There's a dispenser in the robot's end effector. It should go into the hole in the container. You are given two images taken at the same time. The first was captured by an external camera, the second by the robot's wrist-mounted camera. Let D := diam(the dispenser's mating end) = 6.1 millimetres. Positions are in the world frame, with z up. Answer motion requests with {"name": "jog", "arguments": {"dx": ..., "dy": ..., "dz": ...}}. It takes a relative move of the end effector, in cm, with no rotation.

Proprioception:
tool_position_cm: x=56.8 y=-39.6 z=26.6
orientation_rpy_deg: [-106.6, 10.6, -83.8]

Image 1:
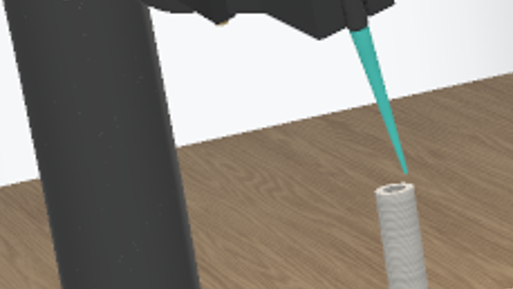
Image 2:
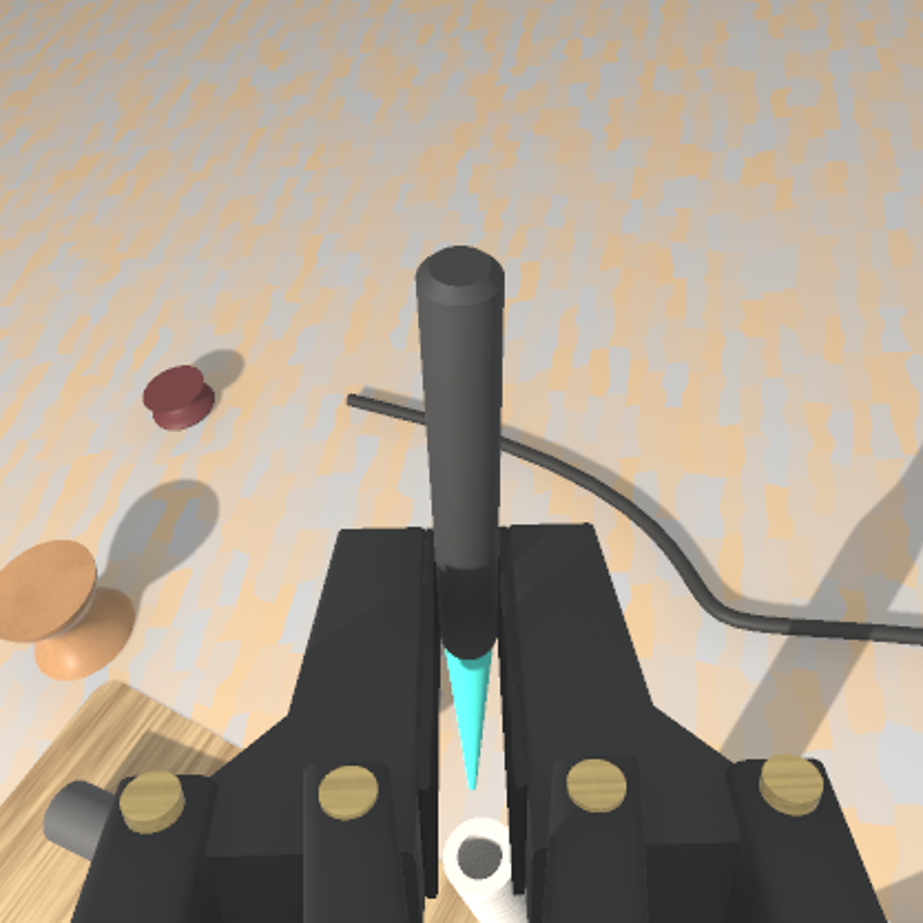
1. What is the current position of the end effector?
x=56.8 y=-39.6 z=26.6
